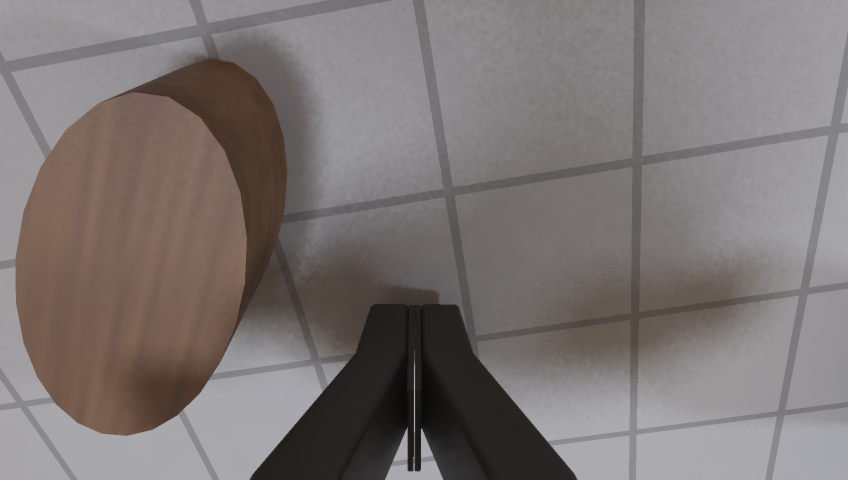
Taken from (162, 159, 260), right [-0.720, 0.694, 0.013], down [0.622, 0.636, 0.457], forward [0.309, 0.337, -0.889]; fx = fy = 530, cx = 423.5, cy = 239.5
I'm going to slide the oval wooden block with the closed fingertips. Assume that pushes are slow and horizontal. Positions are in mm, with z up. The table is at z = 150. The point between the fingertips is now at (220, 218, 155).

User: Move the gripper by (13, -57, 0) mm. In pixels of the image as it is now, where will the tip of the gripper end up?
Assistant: (190, 229)

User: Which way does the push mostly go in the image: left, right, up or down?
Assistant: left

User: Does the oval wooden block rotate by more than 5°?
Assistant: No.
